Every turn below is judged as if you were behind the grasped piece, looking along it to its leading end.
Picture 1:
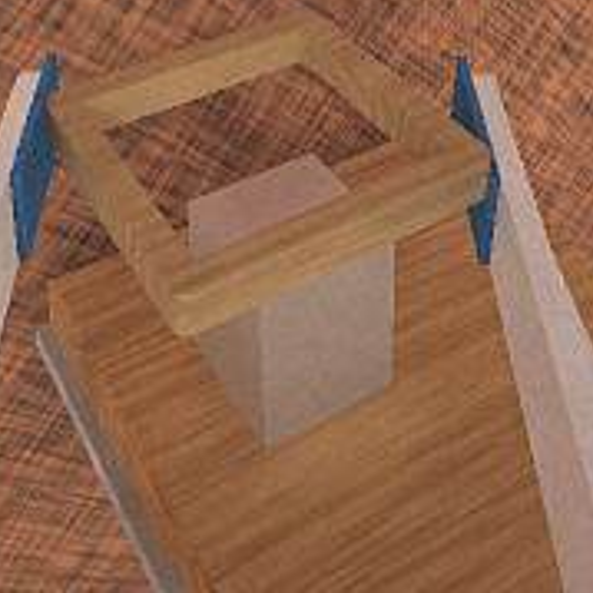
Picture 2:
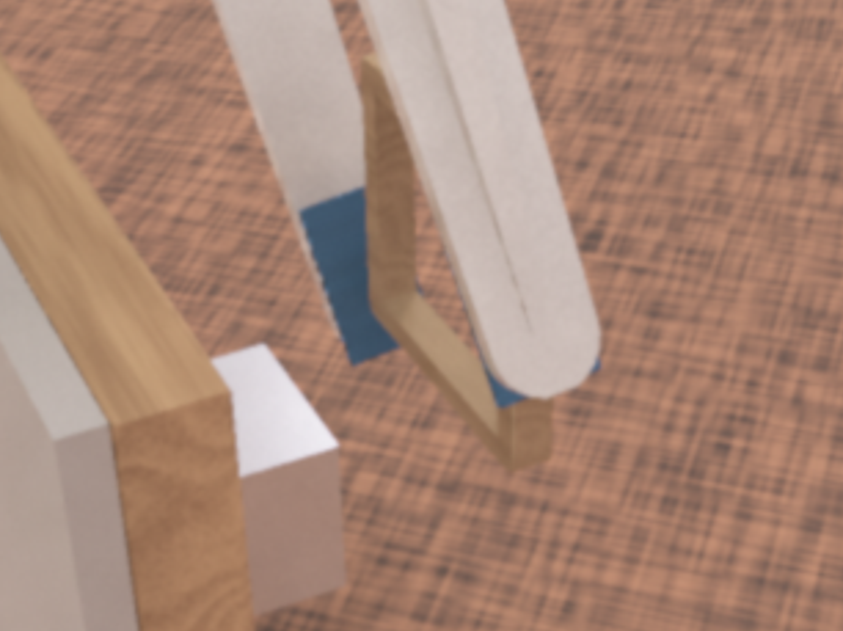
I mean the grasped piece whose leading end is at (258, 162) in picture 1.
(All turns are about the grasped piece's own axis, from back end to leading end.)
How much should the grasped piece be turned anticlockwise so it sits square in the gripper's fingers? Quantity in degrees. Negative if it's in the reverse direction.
-30

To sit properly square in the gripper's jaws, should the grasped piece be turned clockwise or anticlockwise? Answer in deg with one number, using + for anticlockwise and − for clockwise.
-30
